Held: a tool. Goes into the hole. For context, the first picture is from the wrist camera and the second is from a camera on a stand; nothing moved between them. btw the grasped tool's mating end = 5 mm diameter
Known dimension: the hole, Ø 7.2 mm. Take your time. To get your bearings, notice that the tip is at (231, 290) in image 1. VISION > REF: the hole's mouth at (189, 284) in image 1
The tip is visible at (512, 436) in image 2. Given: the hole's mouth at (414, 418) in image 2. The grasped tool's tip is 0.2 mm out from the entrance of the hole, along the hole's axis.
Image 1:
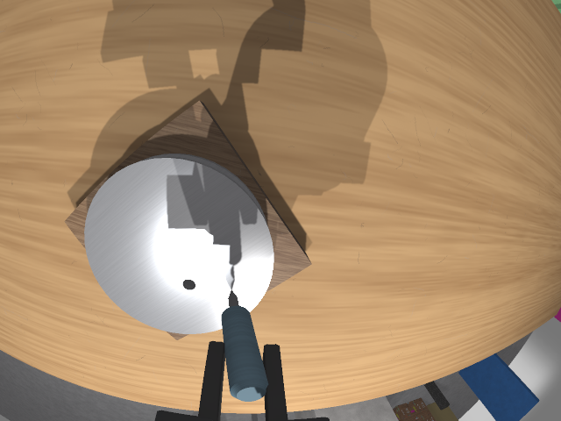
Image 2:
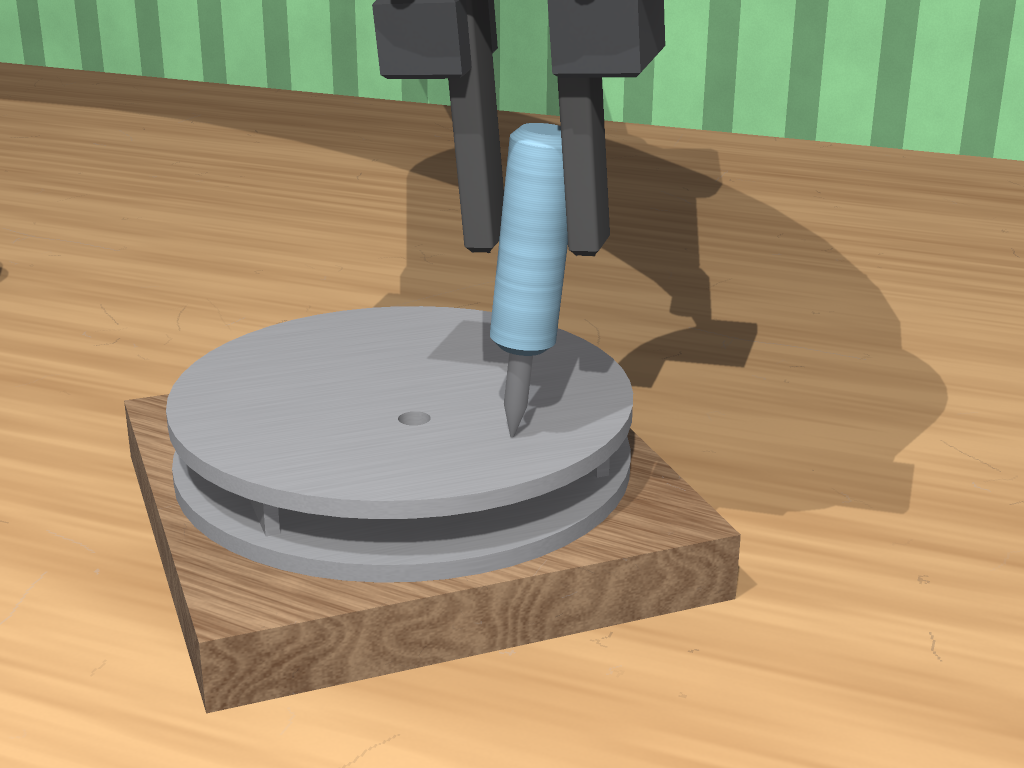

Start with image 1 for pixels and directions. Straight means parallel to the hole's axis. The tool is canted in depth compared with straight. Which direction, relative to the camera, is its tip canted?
Away from the camera
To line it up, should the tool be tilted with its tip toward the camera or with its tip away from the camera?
Tilt it 3° with its tip toward the camera.
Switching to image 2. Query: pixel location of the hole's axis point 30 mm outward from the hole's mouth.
(411, 289)
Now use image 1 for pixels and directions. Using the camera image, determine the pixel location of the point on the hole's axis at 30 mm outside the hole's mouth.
(179, 322)
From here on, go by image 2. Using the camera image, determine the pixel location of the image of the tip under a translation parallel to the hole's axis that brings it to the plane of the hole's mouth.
(512, 437)
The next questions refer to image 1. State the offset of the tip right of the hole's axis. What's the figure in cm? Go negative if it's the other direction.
2.3
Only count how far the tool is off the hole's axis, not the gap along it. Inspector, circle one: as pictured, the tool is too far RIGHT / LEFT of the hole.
Right
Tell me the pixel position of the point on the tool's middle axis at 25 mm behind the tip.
(236, 320)
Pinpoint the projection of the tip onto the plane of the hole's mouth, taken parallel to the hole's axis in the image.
(231, 290)
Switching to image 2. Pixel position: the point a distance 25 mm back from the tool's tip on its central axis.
(524, 327)
